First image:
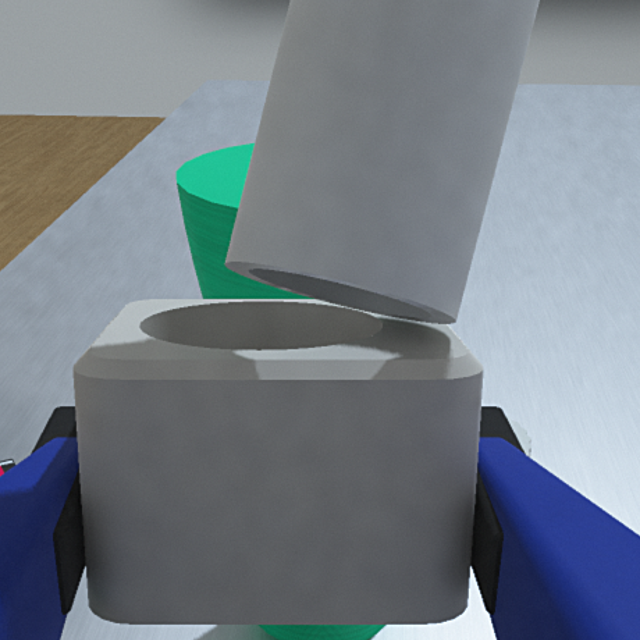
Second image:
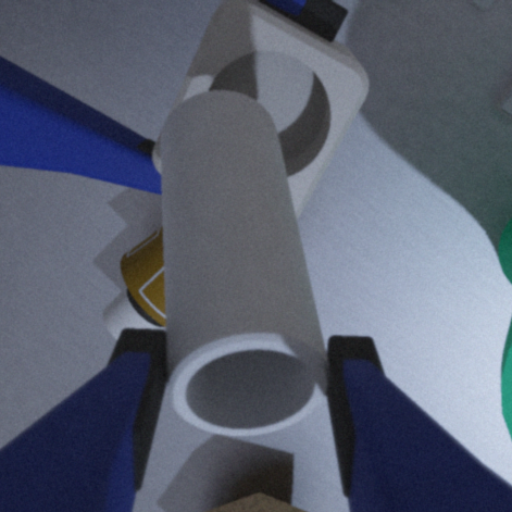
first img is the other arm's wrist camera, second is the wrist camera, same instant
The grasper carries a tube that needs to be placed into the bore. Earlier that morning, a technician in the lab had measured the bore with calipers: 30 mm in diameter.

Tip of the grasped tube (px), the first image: (339, 294)
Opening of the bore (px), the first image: (261, 322)
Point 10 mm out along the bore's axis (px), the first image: (260, 241)
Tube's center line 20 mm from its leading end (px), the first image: (383, 123)
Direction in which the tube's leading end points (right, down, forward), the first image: [-0.24, 0.97, 0.04]
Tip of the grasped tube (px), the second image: (219, 143)
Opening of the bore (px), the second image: (266, 118)
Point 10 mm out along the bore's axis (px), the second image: (267, 128)
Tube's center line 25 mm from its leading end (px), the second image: (228, 211)
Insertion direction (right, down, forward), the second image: [0.00, -0.47, 0.88]
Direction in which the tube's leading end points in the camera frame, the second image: [-0.11, -0.73, 0.67]
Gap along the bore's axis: 4.9 mm
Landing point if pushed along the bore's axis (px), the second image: (220, 138)
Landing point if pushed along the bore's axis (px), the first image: (338, 335)

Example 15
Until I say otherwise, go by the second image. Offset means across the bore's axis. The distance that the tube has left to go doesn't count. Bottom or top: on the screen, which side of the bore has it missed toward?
bottom

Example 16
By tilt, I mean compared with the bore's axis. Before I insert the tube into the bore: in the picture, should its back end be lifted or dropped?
Lifted

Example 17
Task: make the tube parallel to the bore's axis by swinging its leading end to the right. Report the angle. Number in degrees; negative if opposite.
6

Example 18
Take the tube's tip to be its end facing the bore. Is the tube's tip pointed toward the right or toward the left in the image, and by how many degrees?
Toward the left, 6°

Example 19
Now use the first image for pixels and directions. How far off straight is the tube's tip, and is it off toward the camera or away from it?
15°, toward the camera

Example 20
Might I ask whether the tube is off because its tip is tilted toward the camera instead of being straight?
Yes
